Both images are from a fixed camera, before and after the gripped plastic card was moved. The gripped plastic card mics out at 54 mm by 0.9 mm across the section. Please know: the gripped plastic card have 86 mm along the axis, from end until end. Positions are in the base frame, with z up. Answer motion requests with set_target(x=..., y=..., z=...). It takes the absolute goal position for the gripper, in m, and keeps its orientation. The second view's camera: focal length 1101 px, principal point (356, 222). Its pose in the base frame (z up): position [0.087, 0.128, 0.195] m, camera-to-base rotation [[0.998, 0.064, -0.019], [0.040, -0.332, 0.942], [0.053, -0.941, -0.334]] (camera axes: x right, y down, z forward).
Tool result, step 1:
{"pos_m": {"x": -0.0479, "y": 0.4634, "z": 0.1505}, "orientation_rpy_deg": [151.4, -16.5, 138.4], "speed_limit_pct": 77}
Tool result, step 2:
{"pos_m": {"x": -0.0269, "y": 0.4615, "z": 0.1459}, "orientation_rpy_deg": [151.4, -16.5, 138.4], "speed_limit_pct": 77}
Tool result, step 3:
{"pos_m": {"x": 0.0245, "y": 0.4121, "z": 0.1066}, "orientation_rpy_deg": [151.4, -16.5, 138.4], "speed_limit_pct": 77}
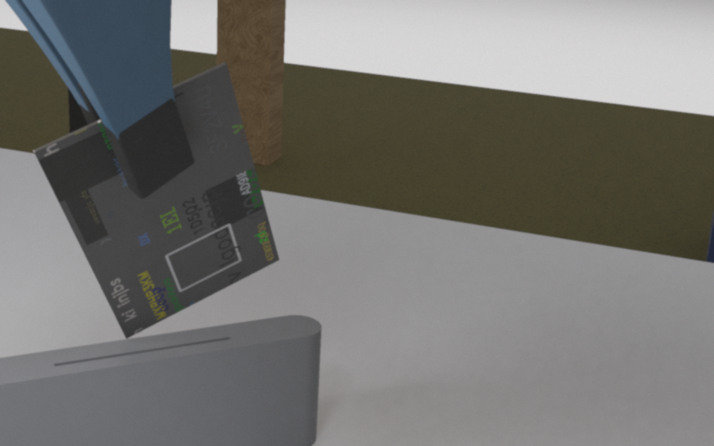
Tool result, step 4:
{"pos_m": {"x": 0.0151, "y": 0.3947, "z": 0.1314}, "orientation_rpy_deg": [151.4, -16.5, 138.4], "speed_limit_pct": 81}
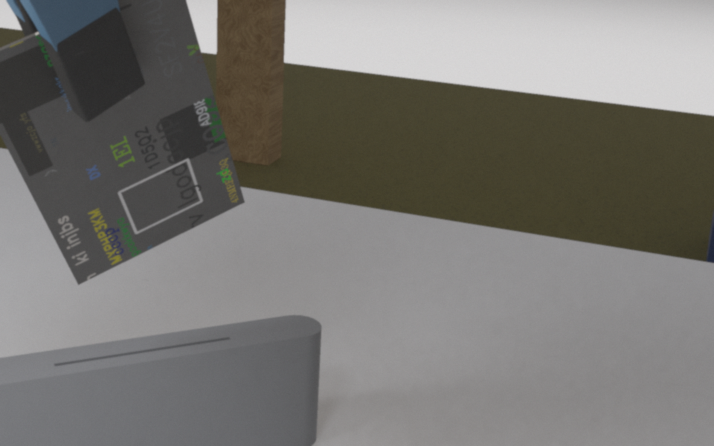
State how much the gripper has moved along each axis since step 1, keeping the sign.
{"x": 0.0630, "y": -0.0687, "z": -0.0191}
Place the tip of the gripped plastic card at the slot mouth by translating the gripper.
set_target(x=0.0092, y=0.3959, z=0.0949)
